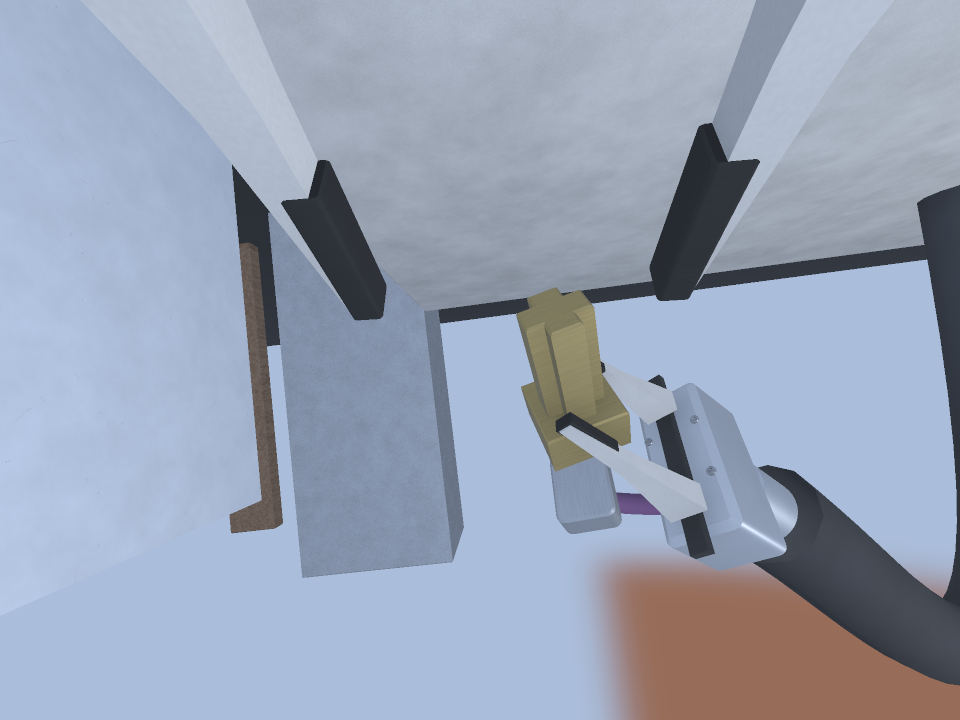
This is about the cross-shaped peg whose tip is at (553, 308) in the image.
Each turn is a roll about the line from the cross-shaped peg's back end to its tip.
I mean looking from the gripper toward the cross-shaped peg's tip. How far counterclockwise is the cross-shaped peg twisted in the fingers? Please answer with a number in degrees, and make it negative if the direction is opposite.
-19
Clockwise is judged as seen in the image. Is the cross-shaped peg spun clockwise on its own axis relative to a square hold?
no
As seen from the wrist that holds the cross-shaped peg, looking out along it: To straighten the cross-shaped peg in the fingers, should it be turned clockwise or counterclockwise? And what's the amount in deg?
counterclockwise, 19°
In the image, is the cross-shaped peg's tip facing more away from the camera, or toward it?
toward
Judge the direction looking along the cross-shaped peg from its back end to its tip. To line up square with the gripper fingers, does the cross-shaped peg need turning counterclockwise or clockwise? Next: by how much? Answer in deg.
counterclockwise, 19°
